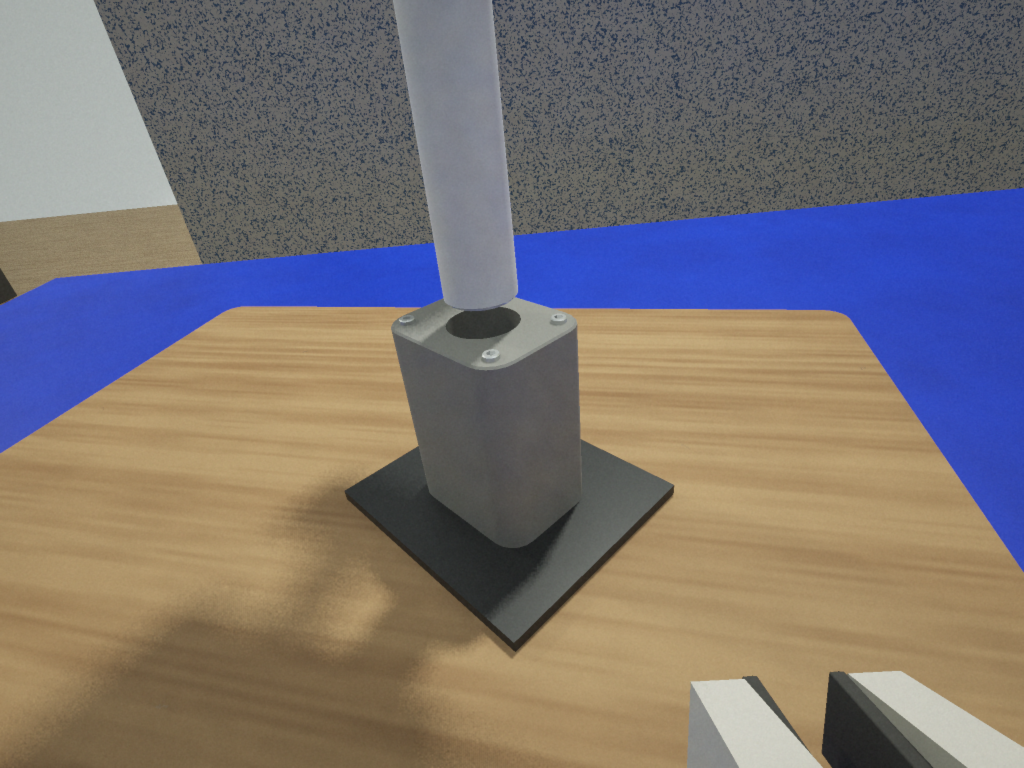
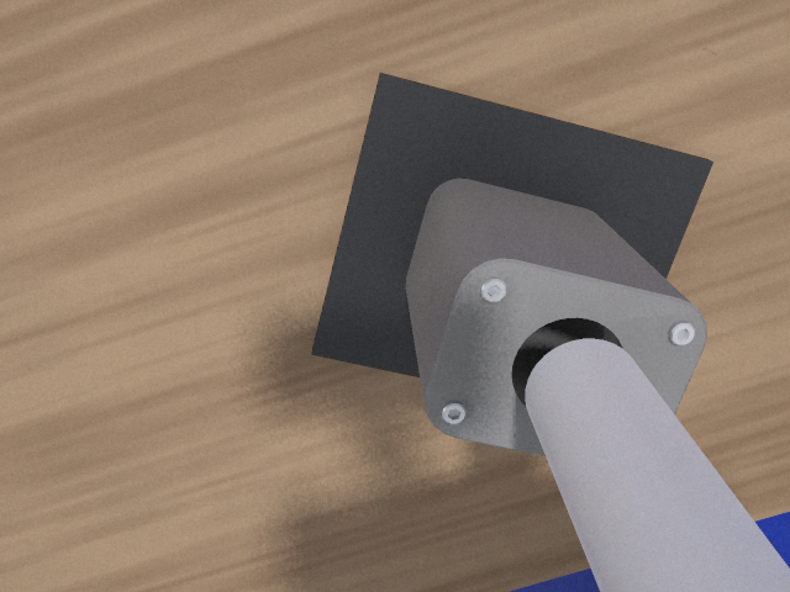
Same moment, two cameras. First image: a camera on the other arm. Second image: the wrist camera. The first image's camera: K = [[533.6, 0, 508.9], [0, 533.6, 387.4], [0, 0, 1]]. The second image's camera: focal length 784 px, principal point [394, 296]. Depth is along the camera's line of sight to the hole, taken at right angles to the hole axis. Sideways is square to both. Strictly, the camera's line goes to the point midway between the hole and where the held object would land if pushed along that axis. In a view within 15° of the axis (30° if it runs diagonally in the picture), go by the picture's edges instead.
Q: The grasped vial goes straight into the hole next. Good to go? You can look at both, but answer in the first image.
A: Yes. It's lined up and straight, so push it straight in.
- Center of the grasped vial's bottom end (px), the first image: [481, 297]
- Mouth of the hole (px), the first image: [483, 321]
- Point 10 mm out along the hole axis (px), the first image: [478, 285]
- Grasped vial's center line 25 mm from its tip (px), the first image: [468, 195]
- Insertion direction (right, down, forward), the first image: [0.09, 0.84, 0.53]
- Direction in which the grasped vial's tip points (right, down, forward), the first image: [0.09, 0.85, 0.53]
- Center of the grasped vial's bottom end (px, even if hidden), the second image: [581, 388]
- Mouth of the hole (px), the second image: [568, 370]
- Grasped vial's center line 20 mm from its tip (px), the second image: [619, 456]
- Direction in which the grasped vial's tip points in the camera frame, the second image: [-0.04, -0.36, 0.93]
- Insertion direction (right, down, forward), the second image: [-0.05, -0.36, 0.93]
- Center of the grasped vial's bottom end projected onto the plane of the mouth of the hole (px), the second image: [570, 370]
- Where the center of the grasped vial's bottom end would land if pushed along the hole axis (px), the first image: [484, 321]

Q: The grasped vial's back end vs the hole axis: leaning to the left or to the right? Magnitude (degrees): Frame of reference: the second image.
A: 0°
